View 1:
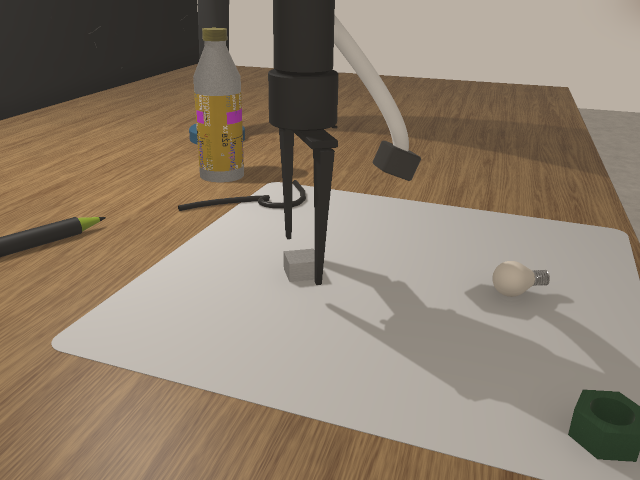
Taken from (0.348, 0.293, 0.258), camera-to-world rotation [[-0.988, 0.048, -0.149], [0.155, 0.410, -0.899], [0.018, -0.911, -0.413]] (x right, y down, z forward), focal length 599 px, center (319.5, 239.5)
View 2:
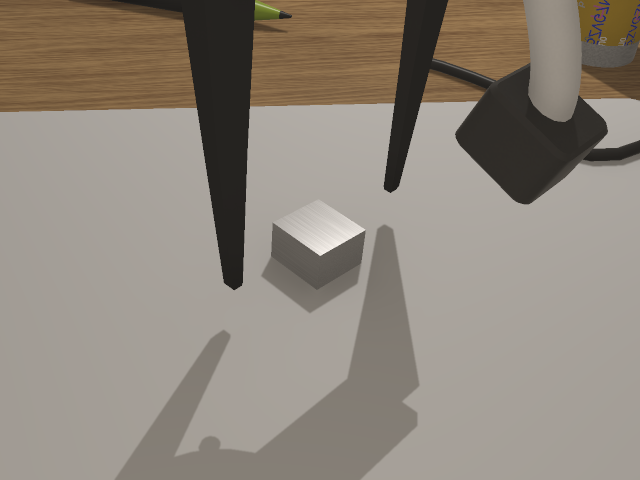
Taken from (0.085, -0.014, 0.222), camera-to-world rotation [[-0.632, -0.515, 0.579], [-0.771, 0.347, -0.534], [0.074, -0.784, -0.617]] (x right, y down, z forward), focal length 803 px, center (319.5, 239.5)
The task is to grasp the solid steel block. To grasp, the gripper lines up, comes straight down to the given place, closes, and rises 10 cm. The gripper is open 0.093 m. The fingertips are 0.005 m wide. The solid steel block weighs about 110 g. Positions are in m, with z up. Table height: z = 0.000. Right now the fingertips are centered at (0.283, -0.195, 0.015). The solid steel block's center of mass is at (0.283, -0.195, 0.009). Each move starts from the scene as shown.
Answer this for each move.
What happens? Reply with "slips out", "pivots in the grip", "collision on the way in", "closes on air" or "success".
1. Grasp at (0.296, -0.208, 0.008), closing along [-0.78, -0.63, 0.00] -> slips out
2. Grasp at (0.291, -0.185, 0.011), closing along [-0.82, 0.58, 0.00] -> slips out
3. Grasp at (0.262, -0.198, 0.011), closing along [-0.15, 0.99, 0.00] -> closes on air
